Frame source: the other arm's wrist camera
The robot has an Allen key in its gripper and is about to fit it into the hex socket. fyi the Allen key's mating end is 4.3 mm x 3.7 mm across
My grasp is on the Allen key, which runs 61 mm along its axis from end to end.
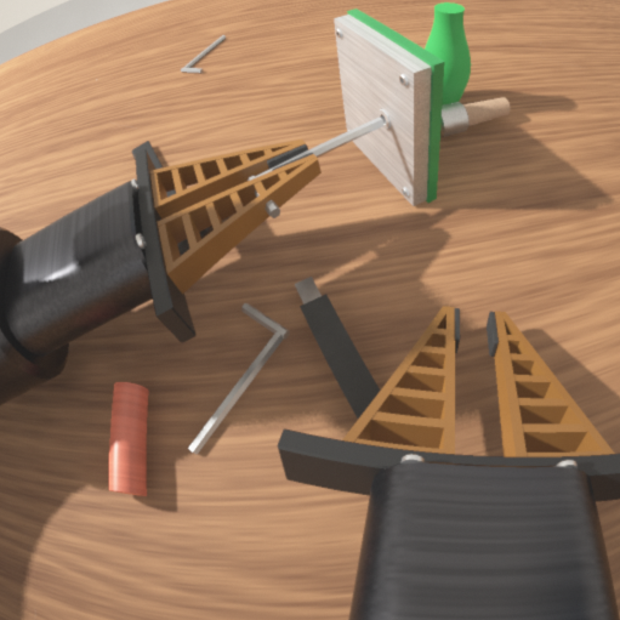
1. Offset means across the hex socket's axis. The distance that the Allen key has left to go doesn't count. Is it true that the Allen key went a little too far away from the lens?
No
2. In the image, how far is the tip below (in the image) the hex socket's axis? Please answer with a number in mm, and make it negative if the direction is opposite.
+0.6
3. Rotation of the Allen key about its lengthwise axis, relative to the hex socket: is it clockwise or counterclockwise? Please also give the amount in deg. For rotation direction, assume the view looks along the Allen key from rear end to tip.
Unclear from this view: probably between 27.0 degrees clockwise and 29.0 degrees counterclockwise. I'd look again from closer, or from another side.
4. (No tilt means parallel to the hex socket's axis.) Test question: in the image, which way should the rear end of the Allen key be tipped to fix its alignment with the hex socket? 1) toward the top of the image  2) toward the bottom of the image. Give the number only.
1
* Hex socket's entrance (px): (383,119)
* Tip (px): (381,121)
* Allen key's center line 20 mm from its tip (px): (341,140)
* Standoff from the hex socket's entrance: 2.2 mm
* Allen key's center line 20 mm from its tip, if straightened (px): (339,139)
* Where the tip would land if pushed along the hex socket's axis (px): (386,119)
